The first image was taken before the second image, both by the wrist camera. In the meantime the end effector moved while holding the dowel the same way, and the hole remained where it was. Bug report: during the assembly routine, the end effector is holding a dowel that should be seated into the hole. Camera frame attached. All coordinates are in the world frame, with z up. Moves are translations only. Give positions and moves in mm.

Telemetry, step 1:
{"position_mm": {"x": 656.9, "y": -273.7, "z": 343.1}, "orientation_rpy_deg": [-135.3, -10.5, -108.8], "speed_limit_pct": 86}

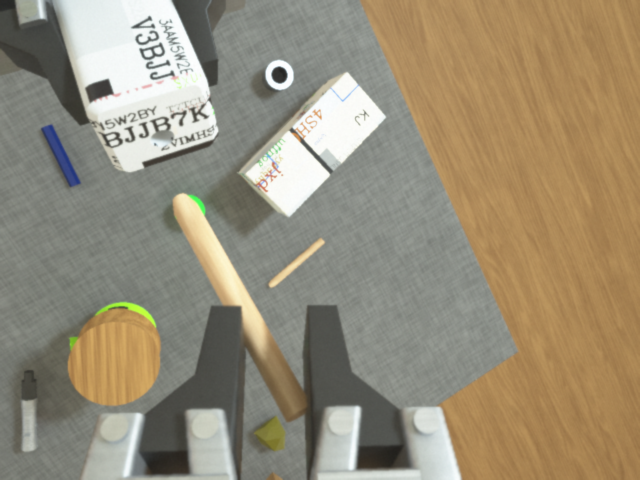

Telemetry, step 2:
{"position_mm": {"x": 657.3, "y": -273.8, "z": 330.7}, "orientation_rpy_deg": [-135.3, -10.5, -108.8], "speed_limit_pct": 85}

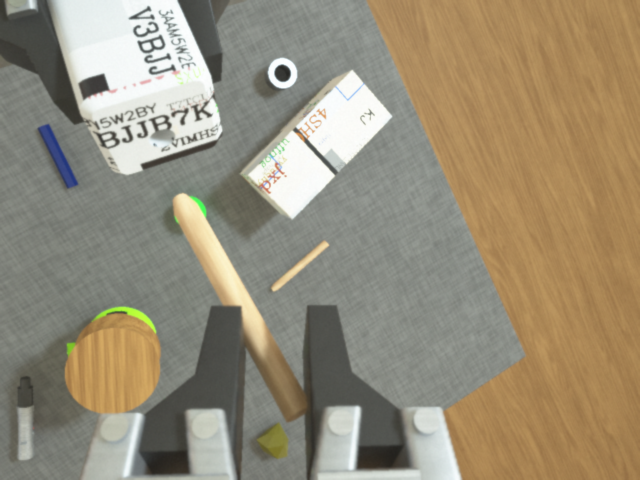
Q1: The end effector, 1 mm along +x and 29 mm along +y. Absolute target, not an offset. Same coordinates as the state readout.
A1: {"x": 658.3, "y": -244.8, "z": 330.7}

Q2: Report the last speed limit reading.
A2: 85%
